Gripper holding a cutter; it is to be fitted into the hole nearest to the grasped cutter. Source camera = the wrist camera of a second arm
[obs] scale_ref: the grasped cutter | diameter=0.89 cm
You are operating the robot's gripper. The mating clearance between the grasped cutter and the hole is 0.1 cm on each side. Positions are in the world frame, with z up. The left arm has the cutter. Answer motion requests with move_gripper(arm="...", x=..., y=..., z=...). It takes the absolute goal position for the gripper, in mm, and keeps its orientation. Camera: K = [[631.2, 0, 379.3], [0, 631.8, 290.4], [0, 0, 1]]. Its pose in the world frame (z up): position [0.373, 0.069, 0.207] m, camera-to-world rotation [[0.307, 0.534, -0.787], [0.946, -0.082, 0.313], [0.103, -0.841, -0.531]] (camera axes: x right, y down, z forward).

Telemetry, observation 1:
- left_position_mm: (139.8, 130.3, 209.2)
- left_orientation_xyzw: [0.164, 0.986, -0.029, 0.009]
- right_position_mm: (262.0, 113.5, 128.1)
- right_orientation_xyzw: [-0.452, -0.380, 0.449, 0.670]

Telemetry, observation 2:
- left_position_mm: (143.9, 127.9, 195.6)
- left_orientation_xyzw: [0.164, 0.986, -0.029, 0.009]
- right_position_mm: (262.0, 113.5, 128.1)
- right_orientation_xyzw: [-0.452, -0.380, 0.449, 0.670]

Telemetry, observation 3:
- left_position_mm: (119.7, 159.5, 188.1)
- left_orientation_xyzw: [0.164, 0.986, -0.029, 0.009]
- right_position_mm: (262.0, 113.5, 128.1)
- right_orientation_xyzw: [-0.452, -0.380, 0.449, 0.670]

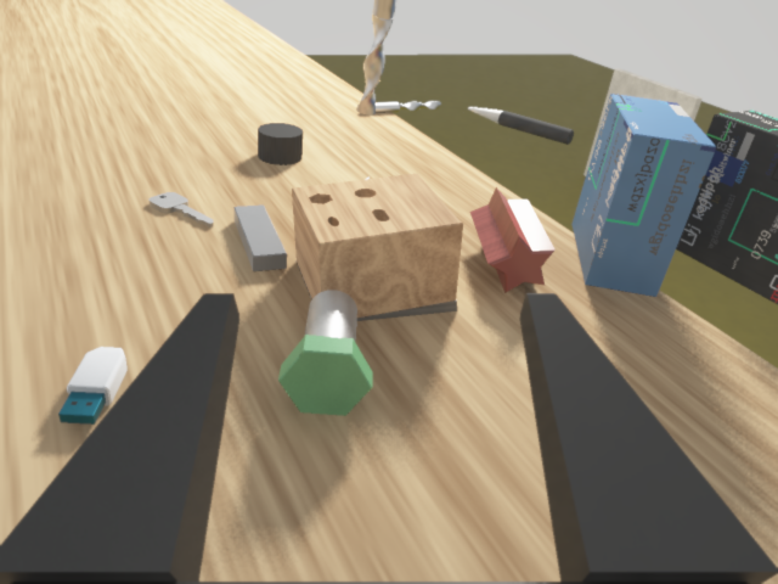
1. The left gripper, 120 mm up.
move_gripper(arm="left", x=119.7, y=159.5, z=308.1)
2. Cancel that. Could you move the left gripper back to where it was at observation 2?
move_gripper(arm="left", x=143.9, y=127.9, z=195.6)
